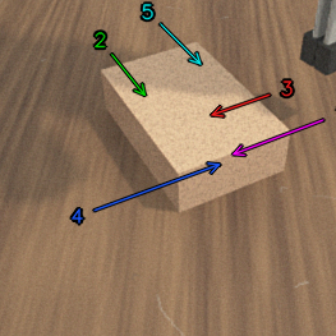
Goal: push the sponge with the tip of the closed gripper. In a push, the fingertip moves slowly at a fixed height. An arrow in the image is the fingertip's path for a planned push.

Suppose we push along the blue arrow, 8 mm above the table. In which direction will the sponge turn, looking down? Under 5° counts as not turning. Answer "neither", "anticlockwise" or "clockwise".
anticlockwise

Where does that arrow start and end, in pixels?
From [94, 210] to [219, 164]
